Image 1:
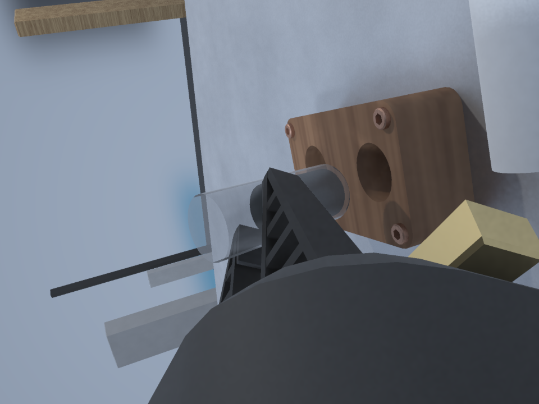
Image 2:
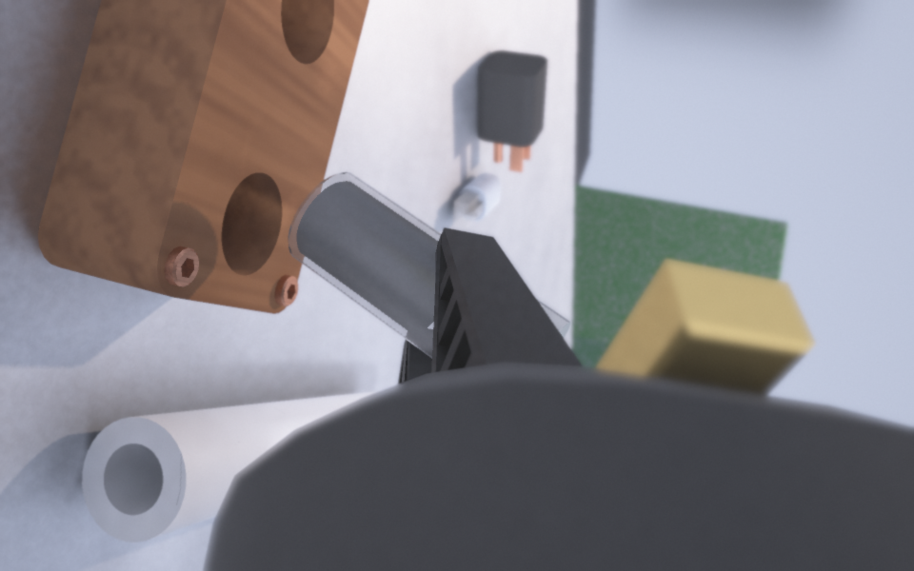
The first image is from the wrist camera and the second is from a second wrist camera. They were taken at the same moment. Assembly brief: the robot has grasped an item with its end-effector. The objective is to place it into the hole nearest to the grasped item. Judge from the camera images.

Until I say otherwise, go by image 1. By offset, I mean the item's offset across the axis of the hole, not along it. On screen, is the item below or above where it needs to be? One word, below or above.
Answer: below
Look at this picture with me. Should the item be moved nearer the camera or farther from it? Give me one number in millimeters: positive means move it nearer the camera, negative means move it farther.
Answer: +5 mm
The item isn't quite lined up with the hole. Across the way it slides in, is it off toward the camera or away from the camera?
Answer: away
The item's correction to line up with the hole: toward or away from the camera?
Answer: Toward
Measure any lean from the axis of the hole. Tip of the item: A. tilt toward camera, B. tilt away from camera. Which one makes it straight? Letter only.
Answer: A
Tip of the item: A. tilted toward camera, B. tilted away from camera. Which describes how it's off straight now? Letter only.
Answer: B
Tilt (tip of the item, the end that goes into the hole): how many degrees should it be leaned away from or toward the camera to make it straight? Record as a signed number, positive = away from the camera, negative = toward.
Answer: -21.3°
